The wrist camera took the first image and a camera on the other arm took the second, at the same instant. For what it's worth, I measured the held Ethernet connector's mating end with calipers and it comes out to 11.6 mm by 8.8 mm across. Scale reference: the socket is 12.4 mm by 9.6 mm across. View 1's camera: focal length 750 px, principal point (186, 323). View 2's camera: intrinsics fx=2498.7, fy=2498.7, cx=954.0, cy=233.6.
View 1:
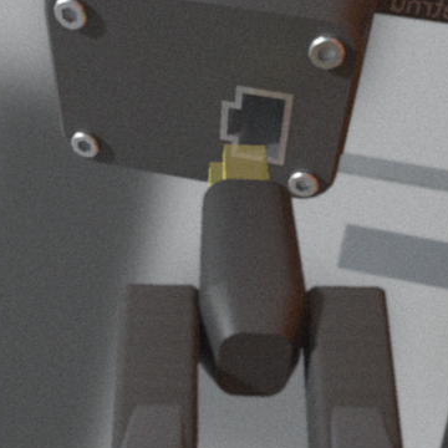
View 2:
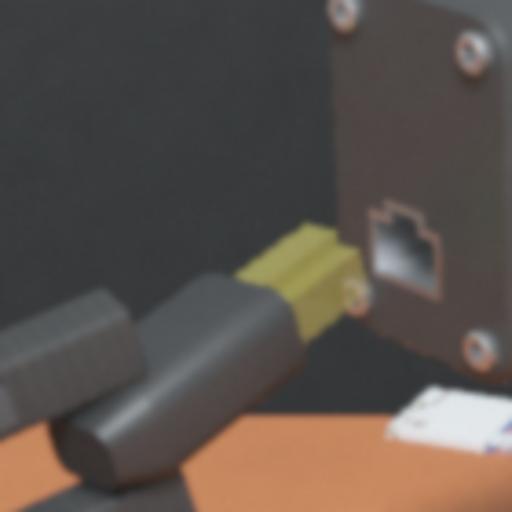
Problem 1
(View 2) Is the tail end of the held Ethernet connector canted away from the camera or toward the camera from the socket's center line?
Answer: Toward
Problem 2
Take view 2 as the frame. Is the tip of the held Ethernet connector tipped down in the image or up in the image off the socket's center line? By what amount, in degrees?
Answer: Up, 16 degrees
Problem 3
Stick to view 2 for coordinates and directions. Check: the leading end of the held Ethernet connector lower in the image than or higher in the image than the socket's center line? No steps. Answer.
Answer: Higher
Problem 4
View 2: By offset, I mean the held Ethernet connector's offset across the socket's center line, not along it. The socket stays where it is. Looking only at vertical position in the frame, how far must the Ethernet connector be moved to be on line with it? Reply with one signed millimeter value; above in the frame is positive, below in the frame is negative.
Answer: -2.1 mm
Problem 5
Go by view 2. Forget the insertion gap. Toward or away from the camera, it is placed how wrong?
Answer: Too far away from the camera
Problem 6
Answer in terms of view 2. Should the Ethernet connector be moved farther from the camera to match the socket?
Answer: No
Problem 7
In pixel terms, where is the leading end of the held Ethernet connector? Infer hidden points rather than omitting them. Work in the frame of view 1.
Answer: (241, 176)
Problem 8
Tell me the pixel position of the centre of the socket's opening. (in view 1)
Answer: (260, 126)
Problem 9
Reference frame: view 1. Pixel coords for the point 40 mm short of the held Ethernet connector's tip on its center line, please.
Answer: (251, 333)
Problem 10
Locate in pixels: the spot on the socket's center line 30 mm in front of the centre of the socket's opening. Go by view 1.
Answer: (221, 247)
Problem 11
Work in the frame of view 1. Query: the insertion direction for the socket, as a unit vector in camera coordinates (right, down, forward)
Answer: [0.25, -0.75, 0.61]
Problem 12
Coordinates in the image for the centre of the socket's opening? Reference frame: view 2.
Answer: (405, 254)
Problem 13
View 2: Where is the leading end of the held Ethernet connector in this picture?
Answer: (331, 262)
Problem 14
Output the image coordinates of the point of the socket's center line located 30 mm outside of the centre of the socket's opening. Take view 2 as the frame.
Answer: (218, 314)
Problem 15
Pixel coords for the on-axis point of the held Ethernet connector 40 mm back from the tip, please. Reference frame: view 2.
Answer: (117, 426)
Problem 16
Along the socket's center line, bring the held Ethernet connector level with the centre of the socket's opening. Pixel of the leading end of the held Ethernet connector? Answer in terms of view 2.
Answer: (392, 243)
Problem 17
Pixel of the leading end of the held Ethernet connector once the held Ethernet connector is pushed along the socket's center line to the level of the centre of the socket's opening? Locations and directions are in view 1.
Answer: (254, 139)
